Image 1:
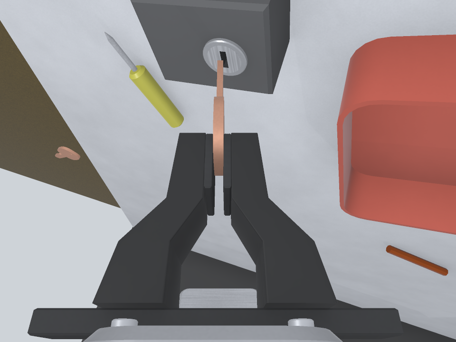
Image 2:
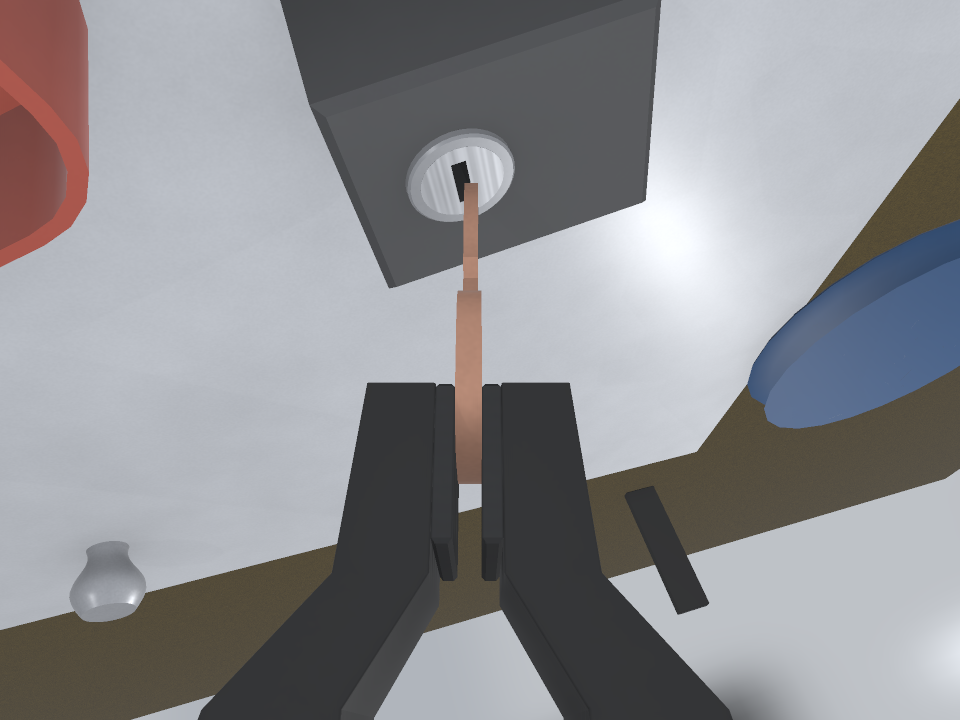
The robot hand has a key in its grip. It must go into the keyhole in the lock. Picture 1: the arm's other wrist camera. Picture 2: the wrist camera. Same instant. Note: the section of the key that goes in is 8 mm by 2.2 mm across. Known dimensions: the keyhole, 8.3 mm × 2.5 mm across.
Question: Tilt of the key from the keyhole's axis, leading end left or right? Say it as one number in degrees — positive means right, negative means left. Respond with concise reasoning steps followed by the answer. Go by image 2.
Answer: Leading end at [471, 188]
30 mm back along its center line: [470, 351]
If it were straight, that would be at [534, 333]
The difference has a component of 66.1 px left
At about 7.19 px/mm, that's 66.1 / 7.19 = 9.2 mm
Its rear end leans asin(9.2 / 30) = 18° that way, so its leading end points right
Answer: 18

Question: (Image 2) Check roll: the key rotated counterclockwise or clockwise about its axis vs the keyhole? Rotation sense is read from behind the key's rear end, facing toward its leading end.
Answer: clockwise
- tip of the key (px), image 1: [220, 63]
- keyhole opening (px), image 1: [224, 59]
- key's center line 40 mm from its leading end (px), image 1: [219, 147]
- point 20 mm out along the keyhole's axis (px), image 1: [207, 98]
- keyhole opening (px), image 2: [462, 182]
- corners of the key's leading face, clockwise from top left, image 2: [464, 183], [478, 183], [478, 193], [464, 193]
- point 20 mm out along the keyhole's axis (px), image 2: [501, 272]
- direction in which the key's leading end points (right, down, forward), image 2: [0.00, -0.88, 0.48]
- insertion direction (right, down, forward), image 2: [-0.30, -0.80, 0.52]
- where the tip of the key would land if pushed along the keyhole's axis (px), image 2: [468, 180]
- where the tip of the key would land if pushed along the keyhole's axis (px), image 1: [222, 59]

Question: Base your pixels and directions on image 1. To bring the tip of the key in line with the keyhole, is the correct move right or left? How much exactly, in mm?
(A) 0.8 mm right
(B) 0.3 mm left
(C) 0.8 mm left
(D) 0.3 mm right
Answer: A

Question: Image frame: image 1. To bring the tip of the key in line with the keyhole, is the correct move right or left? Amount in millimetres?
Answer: right, 0.8 mm

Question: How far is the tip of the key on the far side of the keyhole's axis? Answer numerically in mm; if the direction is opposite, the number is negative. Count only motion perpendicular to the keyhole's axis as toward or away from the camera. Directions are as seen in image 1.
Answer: 0.4
